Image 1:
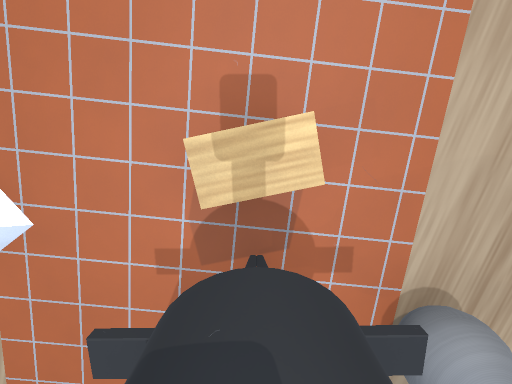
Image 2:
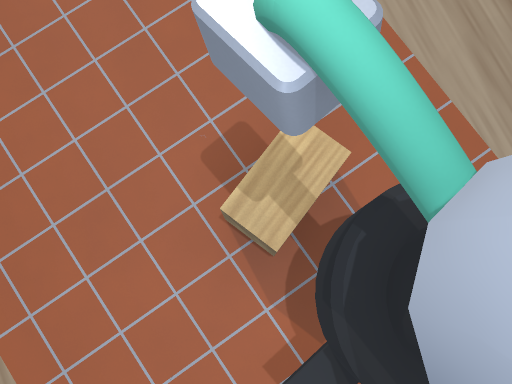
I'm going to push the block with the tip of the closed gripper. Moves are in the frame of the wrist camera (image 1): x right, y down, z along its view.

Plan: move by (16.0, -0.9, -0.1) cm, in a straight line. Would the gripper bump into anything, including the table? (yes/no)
no

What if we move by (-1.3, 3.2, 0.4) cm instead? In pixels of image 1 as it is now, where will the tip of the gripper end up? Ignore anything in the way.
(236, 309)

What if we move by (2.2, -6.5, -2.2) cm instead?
(295, 162)

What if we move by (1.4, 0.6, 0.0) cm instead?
(276, 273)
